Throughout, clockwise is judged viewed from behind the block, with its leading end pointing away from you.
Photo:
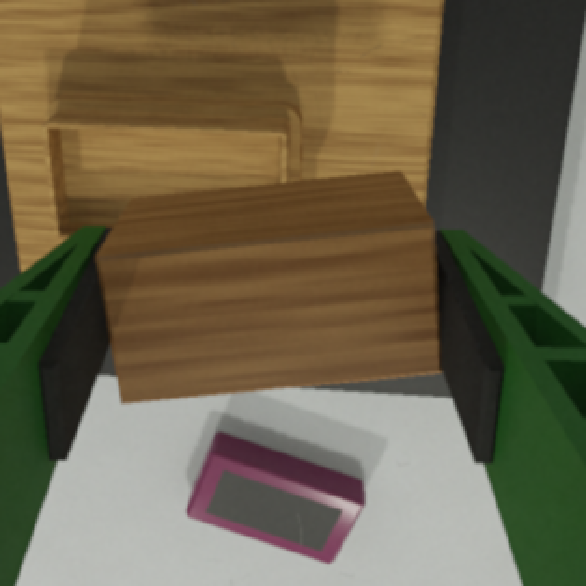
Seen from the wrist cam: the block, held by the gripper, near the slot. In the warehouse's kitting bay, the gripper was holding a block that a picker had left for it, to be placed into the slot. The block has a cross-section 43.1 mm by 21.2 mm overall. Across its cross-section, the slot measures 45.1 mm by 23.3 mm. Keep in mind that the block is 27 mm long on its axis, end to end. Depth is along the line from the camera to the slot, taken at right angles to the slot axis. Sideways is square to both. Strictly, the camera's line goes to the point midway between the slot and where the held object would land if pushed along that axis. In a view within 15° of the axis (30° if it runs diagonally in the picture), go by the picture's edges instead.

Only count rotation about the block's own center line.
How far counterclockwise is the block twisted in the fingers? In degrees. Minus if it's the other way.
7
